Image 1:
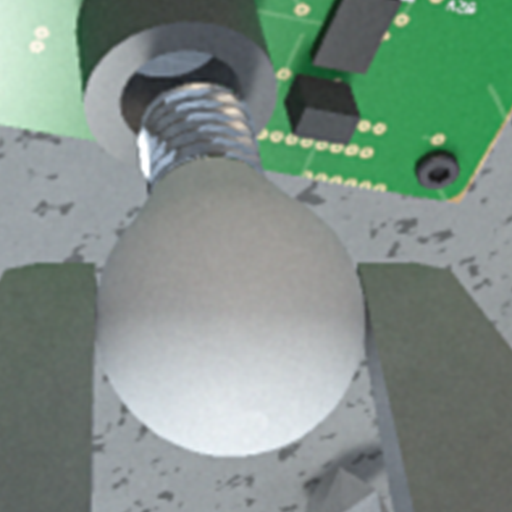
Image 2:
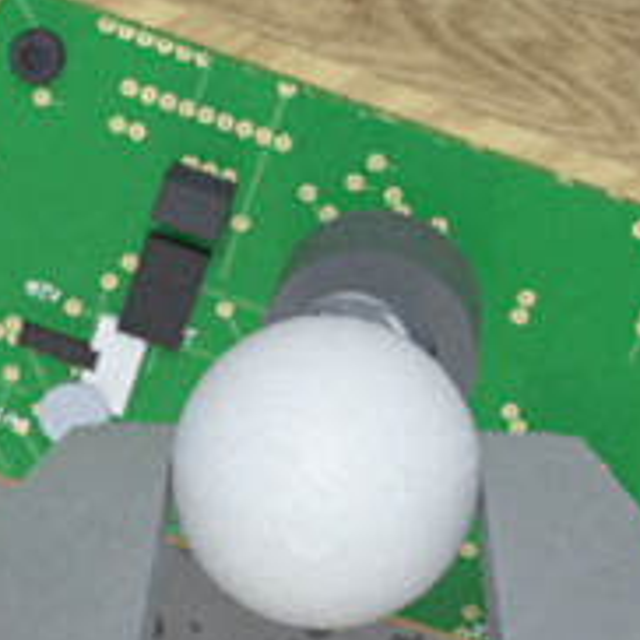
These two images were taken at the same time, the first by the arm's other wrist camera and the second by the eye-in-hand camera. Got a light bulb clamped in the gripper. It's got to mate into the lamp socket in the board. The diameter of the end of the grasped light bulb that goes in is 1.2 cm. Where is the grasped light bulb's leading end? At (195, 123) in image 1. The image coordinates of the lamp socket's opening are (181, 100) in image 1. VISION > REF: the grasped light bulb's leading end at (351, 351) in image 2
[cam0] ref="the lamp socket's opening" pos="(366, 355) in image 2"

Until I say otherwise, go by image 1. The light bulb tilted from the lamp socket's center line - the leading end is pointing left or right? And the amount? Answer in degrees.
1.1° right

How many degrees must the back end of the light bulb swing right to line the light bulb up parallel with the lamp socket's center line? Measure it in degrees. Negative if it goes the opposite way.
1.1

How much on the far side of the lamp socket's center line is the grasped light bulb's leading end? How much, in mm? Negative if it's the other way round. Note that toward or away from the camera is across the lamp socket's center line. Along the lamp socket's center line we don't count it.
1.4

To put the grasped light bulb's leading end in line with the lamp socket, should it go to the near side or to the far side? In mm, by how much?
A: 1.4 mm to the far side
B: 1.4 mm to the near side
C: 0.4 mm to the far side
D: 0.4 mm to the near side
B

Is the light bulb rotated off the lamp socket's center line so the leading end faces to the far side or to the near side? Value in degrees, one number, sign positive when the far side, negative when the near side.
-0.2

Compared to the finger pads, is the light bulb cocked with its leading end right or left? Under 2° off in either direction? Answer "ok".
Left
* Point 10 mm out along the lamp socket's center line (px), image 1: (193, 164)
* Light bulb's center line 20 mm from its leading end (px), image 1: (219, 263)
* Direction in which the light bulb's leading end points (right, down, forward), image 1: [-0.08, -0.61, 0.79]
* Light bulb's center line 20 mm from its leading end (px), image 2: (332, 437)
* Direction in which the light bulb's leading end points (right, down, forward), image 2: [0.08, -0.27, 0.96]
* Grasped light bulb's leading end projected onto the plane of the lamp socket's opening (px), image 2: (353, 342)
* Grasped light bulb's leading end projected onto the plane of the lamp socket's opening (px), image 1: (192, 108)

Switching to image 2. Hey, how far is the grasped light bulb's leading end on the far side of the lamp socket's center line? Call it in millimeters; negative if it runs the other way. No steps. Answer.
-1.0

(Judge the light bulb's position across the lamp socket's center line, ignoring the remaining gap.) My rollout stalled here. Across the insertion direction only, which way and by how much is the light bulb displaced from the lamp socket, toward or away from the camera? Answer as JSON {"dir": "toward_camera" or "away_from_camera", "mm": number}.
{"dir": "toward_camera", "mm": 1.0}

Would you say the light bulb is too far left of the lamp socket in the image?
Yes
